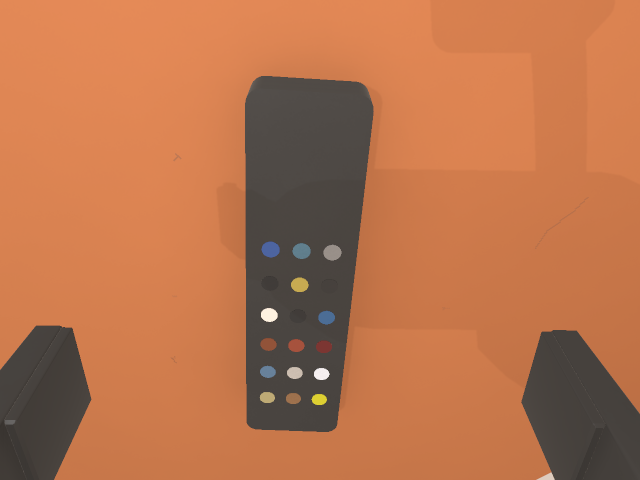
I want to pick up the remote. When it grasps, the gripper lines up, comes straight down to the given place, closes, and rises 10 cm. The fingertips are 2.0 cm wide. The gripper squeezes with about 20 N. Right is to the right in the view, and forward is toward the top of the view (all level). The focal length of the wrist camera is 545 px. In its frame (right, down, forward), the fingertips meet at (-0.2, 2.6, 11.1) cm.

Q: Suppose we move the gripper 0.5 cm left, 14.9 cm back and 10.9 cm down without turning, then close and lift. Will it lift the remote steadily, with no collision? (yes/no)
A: no
